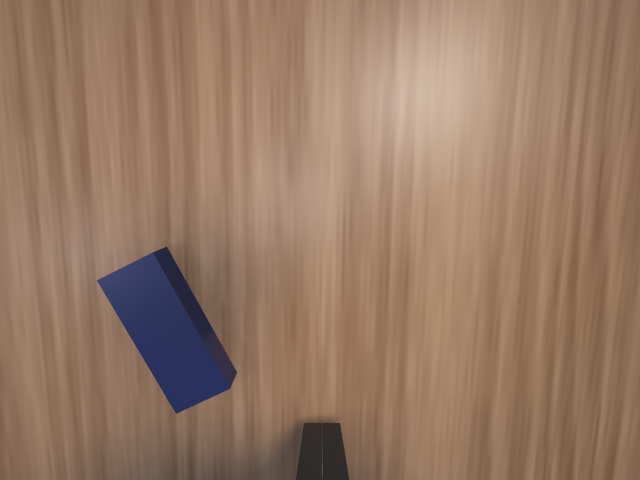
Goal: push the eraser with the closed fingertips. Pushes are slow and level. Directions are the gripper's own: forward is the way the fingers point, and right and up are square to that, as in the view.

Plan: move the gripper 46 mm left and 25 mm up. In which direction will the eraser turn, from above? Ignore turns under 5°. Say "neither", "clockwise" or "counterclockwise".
clockwise
